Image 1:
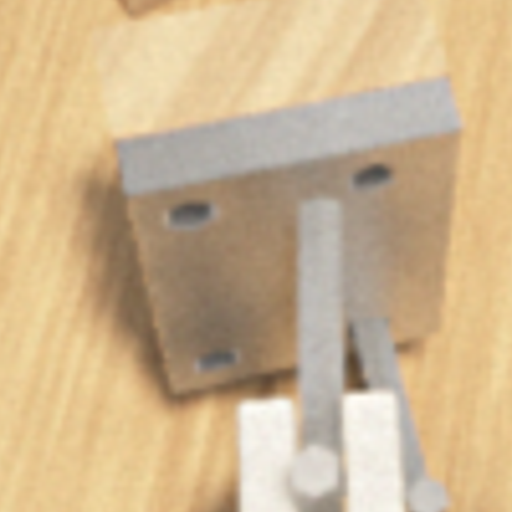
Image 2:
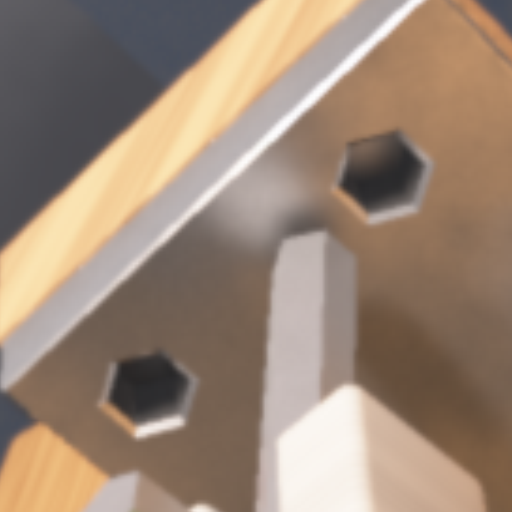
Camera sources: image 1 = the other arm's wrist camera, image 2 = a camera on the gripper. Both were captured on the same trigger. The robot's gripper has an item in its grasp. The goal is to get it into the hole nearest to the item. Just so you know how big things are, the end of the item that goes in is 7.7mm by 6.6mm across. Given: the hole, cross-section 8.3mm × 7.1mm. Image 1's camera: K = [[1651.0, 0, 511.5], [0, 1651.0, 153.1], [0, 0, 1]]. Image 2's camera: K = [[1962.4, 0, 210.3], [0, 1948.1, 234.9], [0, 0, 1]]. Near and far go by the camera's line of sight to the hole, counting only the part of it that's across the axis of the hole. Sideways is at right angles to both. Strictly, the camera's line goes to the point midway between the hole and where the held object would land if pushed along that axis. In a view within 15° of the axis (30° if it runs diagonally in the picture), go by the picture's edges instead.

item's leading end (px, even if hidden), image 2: (314, 262)
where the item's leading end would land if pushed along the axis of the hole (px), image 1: (316, 191)
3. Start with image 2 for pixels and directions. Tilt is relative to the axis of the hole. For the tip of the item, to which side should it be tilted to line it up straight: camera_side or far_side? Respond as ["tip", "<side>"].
["tip", "far_side"]
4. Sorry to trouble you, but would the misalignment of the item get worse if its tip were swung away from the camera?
No
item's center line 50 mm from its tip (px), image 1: (321, 501)
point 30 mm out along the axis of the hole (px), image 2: (447, 315)
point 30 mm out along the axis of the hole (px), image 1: (417, 339)
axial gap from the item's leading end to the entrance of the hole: 0.003 m
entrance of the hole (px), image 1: (372, 178)
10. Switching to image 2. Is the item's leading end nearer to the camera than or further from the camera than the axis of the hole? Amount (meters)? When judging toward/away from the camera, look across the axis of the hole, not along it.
further, 0.004 m
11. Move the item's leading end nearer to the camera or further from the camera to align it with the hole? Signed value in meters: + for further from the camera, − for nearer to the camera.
-0.004
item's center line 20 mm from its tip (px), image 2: (309, 392)
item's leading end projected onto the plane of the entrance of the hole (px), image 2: (309, 249)
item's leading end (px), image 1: (320, 206)
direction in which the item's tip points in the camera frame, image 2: [0.07, -0.52, 0.85]
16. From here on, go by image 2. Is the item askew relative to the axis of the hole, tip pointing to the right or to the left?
right
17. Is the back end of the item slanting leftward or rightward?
It slants leftward.
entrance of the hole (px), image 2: (383, 177)
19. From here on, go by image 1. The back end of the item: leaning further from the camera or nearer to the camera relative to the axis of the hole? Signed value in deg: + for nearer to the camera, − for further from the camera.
1
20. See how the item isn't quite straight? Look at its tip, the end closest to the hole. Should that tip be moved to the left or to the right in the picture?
Left
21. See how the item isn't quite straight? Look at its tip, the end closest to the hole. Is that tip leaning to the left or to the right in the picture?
Right
